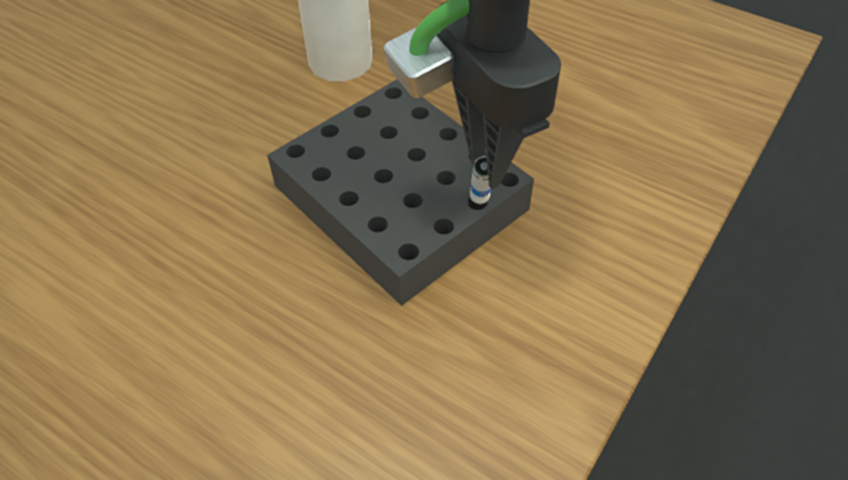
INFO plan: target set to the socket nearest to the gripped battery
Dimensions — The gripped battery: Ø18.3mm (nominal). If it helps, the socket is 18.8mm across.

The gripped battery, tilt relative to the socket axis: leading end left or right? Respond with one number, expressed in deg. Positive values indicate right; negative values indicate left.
-2
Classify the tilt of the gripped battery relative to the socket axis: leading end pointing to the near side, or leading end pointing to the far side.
Far side
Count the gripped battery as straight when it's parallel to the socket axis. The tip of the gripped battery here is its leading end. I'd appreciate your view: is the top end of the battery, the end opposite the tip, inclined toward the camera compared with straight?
Yes
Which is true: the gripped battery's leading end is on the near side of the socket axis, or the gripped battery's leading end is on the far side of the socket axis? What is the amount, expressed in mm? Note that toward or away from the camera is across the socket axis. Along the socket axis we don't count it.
1.2 mm to the far side
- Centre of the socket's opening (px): [477, 202]
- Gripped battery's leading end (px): [479, 194]
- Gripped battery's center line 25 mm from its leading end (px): [481, 184]
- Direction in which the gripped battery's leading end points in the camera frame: [0.01, 0.29, 0.96]
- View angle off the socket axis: 41 deg
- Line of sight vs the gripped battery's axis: 21 deg
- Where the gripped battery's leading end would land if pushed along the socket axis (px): [479, 201]
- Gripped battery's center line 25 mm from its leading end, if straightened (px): [481, 175]
